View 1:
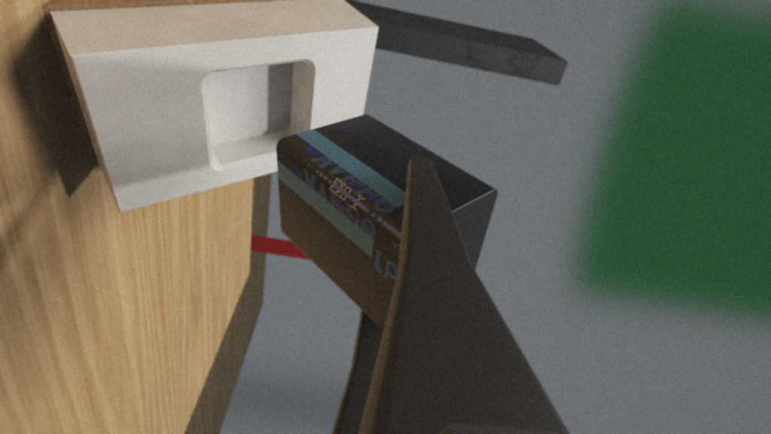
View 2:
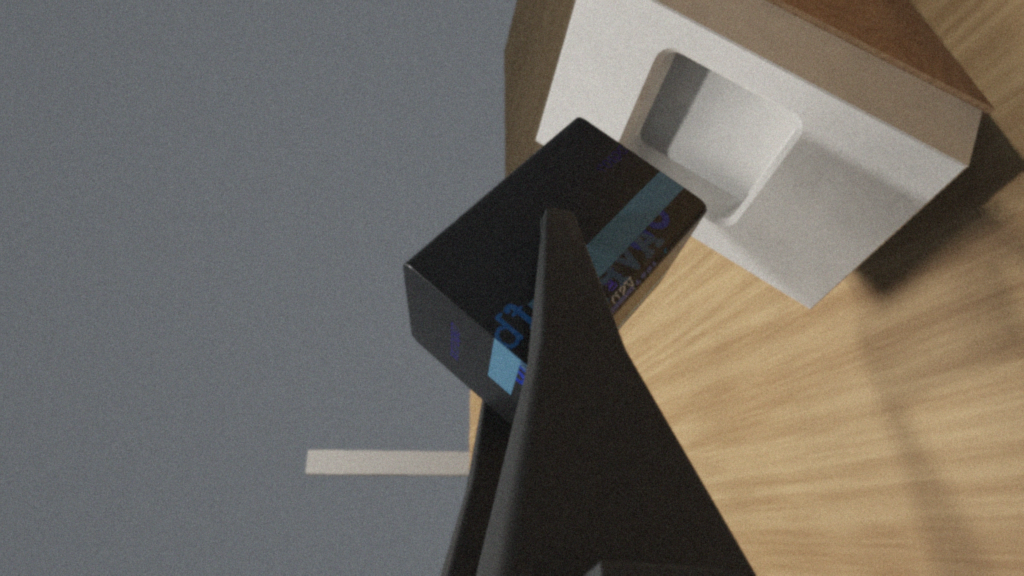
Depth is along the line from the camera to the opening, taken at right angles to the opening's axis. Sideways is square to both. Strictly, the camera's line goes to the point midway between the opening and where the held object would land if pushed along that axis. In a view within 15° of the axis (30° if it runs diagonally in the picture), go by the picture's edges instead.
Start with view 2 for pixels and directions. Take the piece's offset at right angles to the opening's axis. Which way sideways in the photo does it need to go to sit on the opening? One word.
right
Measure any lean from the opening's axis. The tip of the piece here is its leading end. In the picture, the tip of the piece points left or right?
right
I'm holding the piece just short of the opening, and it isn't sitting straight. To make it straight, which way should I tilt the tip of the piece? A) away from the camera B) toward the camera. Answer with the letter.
A
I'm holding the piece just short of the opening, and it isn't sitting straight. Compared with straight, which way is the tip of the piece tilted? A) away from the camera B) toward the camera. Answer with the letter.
B
